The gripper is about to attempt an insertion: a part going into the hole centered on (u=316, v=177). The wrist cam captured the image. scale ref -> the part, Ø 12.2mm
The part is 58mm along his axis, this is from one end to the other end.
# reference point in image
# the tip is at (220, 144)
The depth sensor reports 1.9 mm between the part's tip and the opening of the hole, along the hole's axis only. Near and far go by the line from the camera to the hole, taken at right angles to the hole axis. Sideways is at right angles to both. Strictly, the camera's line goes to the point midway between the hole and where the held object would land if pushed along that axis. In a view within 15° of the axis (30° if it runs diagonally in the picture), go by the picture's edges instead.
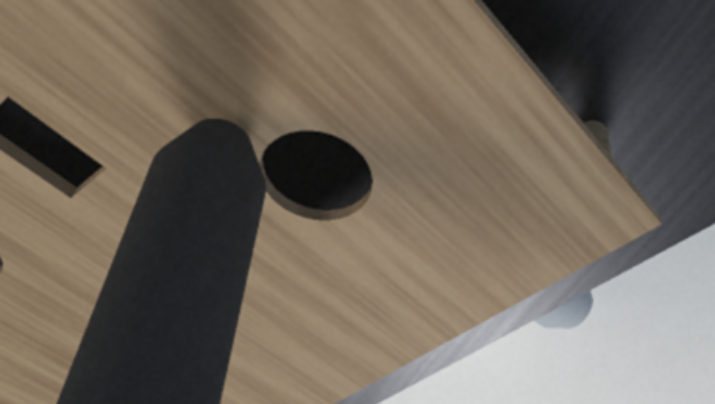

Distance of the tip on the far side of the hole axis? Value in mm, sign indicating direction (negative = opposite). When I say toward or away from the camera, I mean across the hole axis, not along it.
-1.4

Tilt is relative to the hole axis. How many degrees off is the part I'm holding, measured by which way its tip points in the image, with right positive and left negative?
-4°

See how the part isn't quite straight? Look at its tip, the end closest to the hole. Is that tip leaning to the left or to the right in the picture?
Left
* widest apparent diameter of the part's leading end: 66 px
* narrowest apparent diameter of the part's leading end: 49 px
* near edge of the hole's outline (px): (333, 134)
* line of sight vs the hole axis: 38°
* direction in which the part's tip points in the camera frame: [-0.09, -0.69, 0.72]
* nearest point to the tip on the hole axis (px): (313, 186)
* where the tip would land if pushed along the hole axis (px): (224, 135)
